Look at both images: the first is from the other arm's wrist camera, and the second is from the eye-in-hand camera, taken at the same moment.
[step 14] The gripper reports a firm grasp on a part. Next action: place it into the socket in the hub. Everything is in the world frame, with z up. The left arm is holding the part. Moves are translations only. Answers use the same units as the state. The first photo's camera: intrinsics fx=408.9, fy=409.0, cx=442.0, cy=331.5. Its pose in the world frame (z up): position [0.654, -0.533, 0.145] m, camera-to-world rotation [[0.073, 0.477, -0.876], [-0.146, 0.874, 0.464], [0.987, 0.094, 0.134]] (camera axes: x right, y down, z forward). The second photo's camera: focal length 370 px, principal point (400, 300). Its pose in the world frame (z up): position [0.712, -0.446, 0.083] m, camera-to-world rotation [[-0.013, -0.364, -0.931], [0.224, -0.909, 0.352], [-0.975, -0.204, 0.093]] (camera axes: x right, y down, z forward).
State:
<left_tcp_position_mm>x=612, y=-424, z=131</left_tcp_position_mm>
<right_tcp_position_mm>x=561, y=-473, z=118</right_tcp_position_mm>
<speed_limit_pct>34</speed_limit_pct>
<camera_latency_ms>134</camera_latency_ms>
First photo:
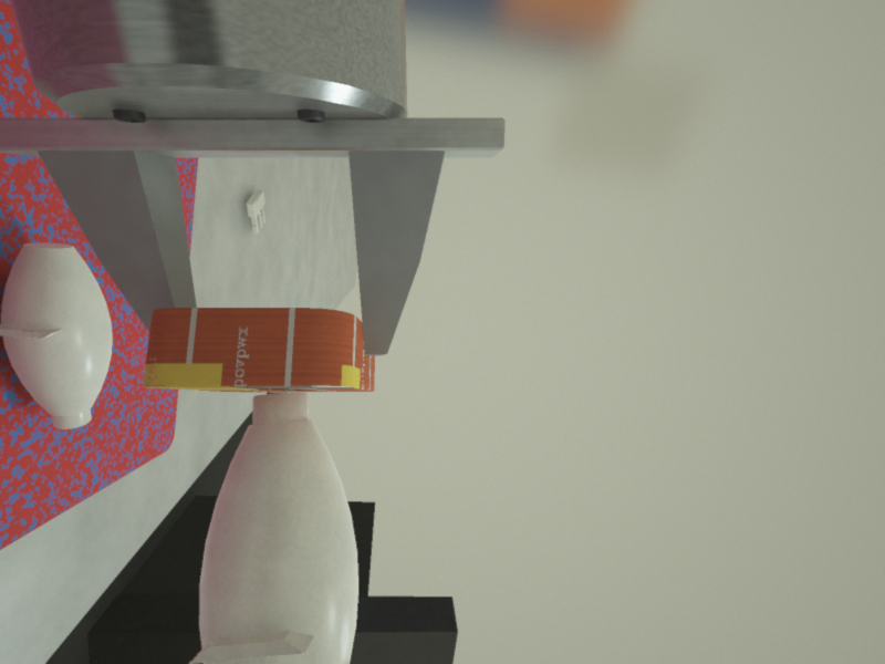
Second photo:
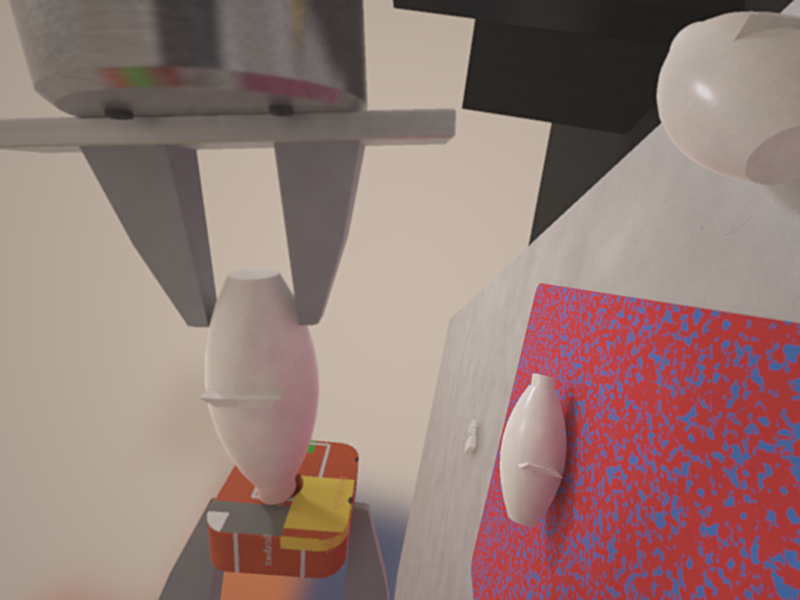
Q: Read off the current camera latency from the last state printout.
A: 134 ms
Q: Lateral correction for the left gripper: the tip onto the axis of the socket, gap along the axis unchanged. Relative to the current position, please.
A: x=-3, y=3, z=0
